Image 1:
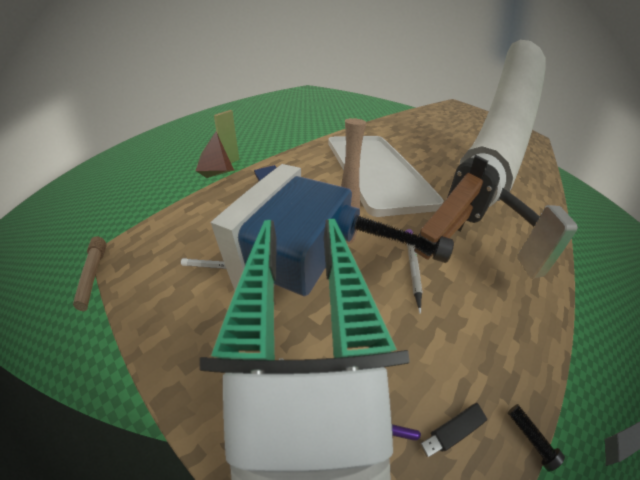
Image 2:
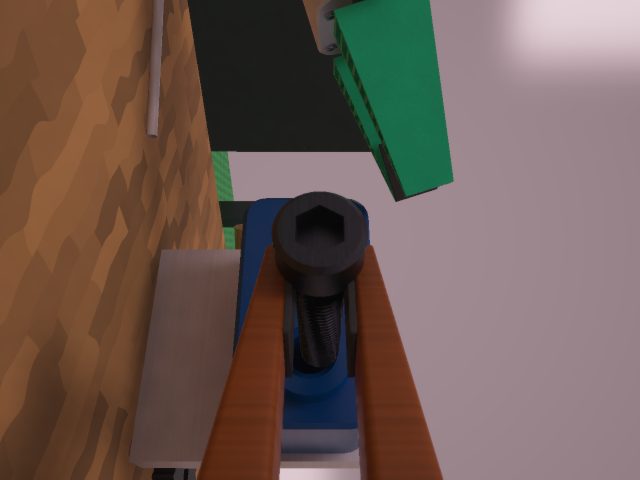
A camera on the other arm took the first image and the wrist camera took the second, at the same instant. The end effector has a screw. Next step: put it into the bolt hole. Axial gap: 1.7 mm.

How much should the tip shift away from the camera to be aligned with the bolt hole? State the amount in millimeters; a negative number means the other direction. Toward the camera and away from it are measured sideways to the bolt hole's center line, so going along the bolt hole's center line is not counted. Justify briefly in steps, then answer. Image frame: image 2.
Image 2: tip at (319, 349), bolt hole at (309, 350)
Image 1: tip at (356, 222), bolt hole at (354, 225)
Let g be the gap along the axis, d the offset away from image 2's camera, and s the offset to the right in image 2
s ≈ 3.2 mm
In image 2 it looks 0.3 mm out along the axis: 0.31 g + 0.95 d - 0.03 s = 0.3
In image 1 it looks 1.3 mm out along the axis: 0.98 g - 0.15 d - 0.13 s = 1.3
Solving: g = 1.7 mm, d = -0.1 mm
=> +0.1

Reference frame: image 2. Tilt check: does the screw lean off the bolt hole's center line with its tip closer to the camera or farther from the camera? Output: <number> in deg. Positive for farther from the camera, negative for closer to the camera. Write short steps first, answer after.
If it were straight, the screw would be seen about 18° from end-on
It's seen about 18° from end-on
Its back end leans 18 - 18 = 0°
=> 0
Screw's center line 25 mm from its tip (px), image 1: (387, 231)
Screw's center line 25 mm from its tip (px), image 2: (319, 320)
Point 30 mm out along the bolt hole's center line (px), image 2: (308, 315)
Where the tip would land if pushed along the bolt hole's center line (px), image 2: (319, 351)
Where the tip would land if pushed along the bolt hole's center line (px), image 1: (354, 221)

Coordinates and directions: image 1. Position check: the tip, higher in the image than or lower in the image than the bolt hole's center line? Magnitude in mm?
2.5 mm higher

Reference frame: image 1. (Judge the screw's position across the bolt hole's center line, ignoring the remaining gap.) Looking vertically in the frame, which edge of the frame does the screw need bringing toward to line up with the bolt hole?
The bottom edge
